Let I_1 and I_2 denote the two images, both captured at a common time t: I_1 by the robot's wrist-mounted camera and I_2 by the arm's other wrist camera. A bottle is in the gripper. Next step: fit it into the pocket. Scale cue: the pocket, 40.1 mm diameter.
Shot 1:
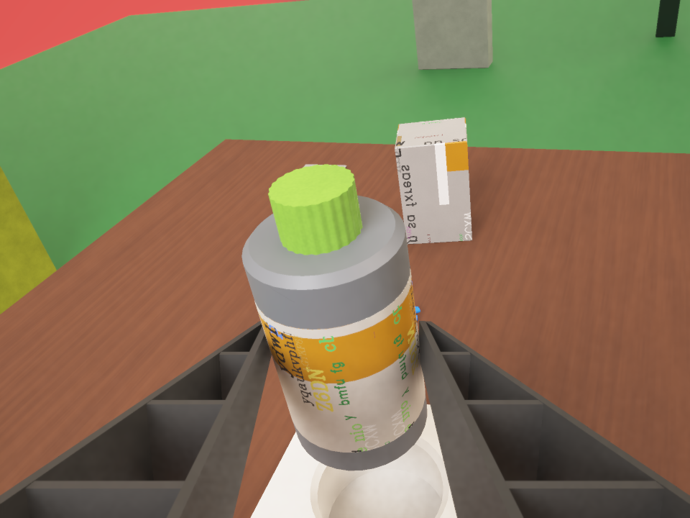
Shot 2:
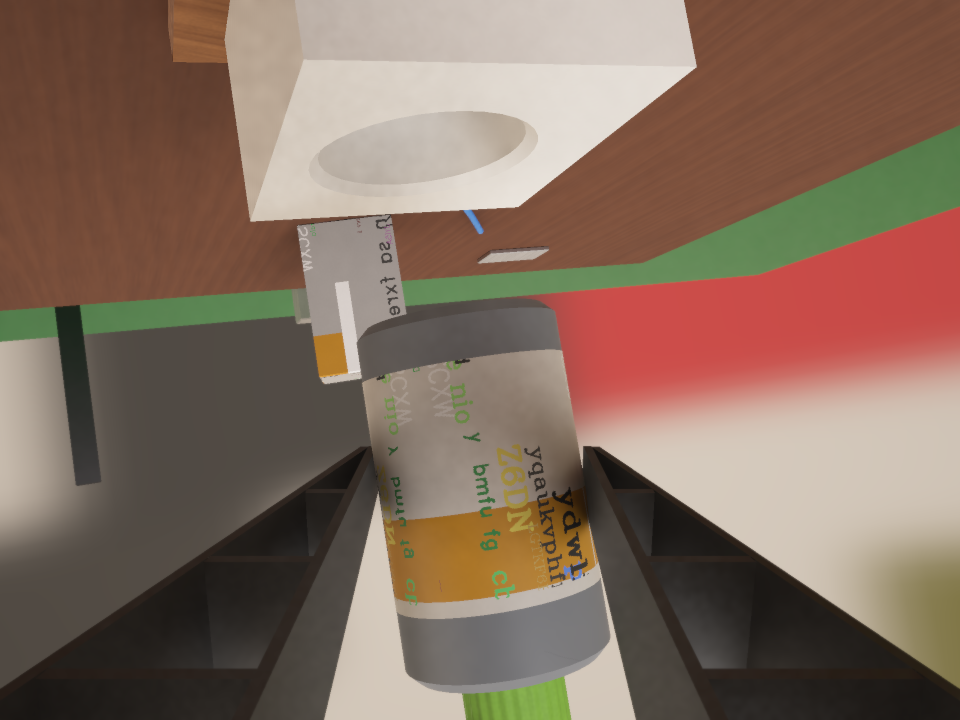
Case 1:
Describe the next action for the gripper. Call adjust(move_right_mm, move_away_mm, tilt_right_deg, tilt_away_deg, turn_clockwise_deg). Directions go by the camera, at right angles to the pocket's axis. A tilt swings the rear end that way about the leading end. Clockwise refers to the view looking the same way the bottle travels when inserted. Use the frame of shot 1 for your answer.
adjust(0.7, -0.2, 0, 0, 0)
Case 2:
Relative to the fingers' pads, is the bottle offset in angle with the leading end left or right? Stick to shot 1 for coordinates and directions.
right
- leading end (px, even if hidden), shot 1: (361, 418)
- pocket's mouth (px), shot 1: (378, 484)
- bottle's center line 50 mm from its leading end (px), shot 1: (331, 279)
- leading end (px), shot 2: (454, 318)
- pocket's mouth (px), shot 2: (424, 159)
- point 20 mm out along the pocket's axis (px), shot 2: (441, 260)
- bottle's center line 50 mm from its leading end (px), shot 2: (497, 585)
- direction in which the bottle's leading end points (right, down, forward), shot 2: [-0.16, -0.98, 0.09]
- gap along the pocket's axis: 31.4 mm
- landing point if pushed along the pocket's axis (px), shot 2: (428, 158)
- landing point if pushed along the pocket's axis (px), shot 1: (376, 483)
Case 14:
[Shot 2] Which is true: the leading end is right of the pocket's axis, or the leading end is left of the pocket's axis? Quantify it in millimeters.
right, 0.8 mm
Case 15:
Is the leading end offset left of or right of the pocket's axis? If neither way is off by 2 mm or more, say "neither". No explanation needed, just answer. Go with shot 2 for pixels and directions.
neither
